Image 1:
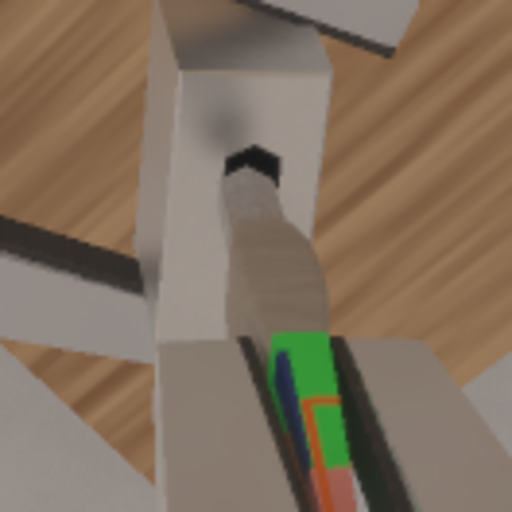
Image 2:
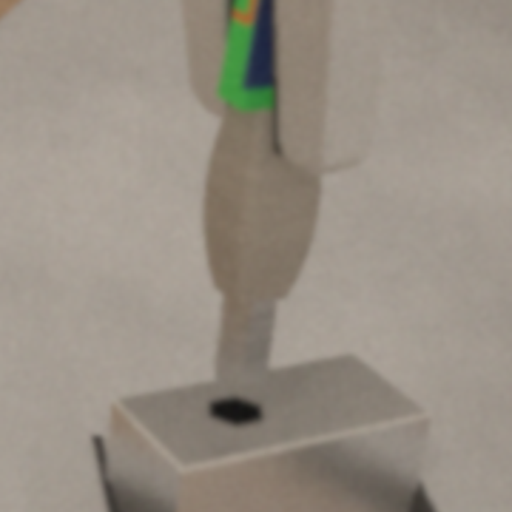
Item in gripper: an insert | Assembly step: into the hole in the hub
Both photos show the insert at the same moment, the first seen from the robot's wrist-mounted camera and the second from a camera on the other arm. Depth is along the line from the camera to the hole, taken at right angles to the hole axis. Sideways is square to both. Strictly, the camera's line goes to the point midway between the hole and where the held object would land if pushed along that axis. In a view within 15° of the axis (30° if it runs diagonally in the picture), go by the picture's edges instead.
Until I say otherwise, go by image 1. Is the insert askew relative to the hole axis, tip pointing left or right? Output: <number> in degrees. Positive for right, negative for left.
1
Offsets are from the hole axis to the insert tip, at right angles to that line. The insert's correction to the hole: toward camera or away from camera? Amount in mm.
Away from camera, 1.6 mm.
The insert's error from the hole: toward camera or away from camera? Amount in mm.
Toward camera, 1.6 mm.
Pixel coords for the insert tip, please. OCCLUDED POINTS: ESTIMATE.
(244, 192)
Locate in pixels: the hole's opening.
(252, 173)
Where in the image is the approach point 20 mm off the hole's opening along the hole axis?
(294, 307)
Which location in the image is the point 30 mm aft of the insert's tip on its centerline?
(303, 415)
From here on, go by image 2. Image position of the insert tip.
(239, 373)
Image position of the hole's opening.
(235, 411)
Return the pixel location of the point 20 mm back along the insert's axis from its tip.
(265, 165)
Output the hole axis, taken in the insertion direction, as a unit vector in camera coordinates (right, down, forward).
[0.00, 0.87, 0.49]
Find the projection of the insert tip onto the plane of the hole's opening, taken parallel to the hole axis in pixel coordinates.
(234, 421)
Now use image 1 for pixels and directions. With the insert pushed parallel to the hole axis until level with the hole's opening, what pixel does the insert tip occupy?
(235, 161)
